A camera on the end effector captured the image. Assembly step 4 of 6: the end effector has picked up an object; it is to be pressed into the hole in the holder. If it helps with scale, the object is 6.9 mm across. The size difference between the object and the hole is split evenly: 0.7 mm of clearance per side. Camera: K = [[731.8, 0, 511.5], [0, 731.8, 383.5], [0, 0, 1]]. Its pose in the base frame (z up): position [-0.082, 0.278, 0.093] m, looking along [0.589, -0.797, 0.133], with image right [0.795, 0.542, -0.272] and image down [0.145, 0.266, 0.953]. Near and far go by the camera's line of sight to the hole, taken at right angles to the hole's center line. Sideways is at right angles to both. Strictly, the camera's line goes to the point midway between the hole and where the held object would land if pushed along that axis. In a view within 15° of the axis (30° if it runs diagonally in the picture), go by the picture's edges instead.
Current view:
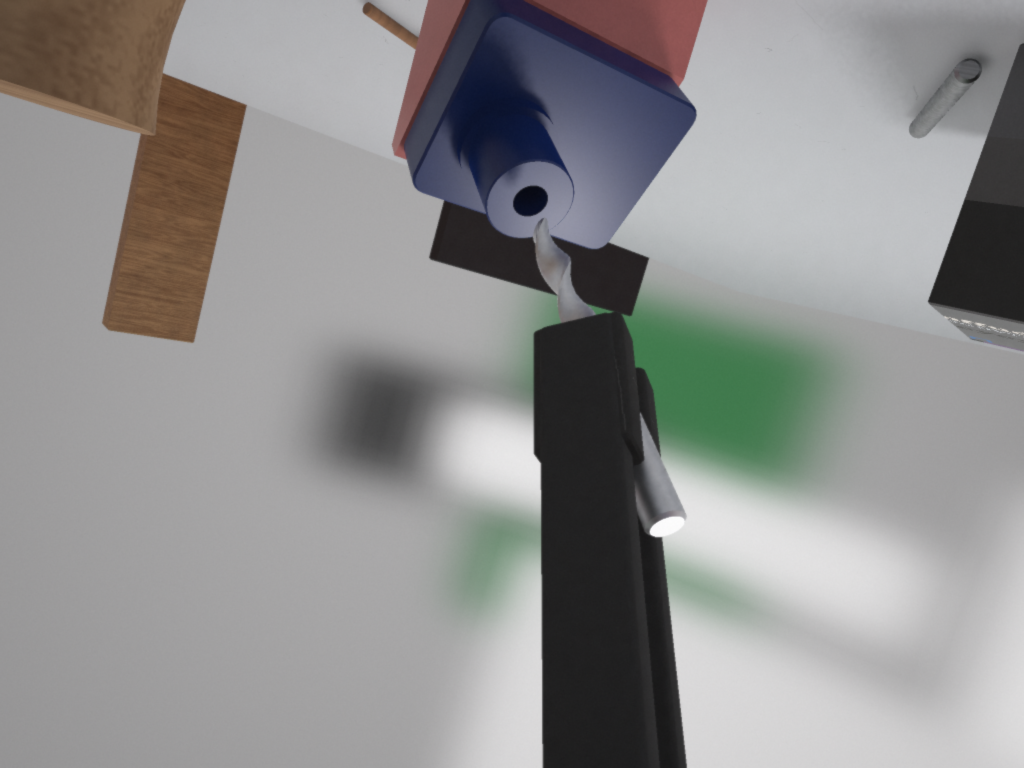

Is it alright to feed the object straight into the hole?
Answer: Yes. It's lined up and straight, so guide it straight in.
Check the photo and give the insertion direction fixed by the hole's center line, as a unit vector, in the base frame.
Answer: [0.09, -0.83, -0.55]
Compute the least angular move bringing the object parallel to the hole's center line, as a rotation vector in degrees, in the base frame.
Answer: [0, 0, 0]
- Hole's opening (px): [530, 201]
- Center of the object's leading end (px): [540, 230]
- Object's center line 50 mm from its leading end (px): [613, 401]
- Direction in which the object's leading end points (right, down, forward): [-0.23, -0.73, 0.64]
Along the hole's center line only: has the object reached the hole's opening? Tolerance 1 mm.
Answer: No
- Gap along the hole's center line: 10.8 mm
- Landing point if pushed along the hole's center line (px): [528, 202]
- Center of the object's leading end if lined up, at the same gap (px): [542, 229]
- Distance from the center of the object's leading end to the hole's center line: 0.5 mm
